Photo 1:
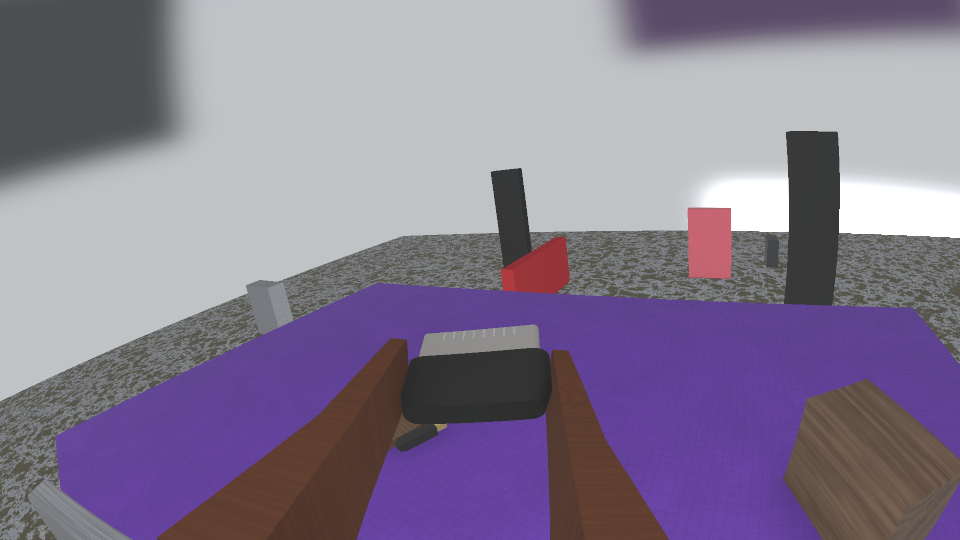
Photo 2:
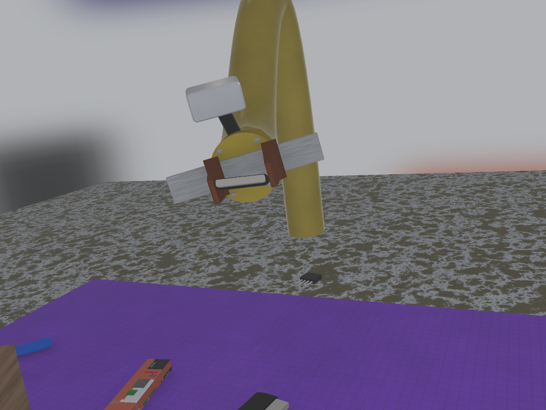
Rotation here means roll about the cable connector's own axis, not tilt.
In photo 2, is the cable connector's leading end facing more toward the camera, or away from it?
toward
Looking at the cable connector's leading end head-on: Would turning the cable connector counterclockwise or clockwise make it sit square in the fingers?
counterclockwise
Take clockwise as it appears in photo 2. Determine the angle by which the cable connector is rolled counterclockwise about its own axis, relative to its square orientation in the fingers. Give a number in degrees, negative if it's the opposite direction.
-9.9
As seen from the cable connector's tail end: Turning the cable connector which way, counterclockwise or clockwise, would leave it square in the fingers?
clockwise
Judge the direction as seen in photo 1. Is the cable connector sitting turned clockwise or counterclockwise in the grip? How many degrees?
9.9 degrees counterclockwise
